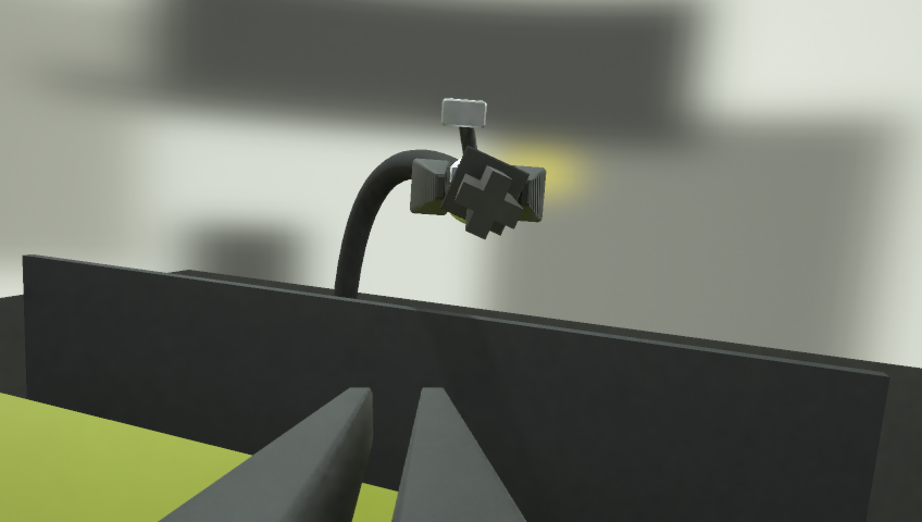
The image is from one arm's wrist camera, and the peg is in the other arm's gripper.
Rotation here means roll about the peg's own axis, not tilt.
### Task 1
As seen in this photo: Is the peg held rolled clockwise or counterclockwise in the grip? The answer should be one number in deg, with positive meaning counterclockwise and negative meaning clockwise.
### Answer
-20.3
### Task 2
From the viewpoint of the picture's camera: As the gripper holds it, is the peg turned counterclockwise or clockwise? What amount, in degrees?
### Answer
Clockwise, 20.3°
